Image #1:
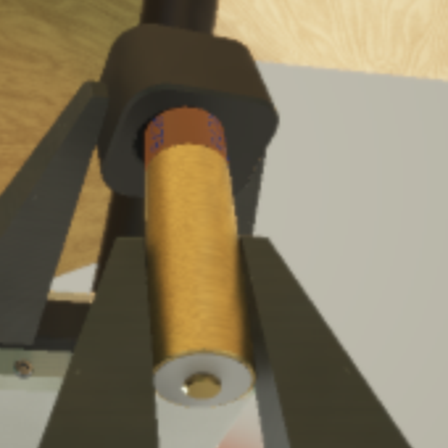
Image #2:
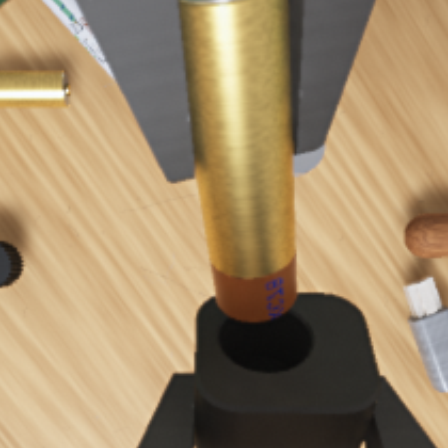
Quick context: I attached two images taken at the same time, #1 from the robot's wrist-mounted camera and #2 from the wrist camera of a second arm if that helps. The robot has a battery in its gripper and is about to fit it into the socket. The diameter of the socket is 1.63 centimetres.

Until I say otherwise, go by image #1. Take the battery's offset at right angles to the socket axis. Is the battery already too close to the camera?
Yes

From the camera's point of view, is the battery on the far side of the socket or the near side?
The near side

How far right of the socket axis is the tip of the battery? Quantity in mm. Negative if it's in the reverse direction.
1

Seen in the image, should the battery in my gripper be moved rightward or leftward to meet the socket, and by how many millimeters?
Leftward, 1 mm

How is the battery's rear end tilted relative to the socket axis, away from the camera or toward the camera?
Toward

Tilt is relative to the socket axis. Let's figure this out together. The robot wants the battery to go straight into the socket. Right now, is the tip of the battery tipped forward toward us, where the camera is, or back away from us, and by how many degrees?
Back away from us, 3 degrees.

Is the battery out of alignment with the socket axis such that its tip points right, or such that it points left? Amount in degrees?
Right, 8°

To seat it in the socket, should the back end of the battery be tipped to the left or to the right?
right
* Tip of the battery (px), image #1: [184, 137]
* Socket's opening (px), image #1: [177, 142]
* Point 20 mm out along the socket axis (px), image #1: [199, 219]
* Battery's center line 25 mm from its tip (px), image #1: [191, 240]
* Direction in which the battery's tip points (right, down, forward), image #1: [0.03, -0.69, 0.72]
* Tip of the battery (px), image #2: [256, 294]
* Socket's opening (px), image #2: [265, 335]
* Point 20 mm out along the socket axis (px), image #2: [276, 243]
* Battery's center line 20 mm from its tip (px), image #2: [247, 198]
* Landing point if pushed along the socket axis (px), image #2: [254, 314]
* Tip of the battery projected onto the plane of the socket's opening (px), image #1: [178, 119]

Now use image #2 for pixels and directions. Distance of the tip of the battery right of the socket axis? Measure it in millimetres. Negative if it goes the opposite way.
-2

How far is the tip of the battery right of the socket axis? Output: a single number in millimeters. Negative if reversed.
-2
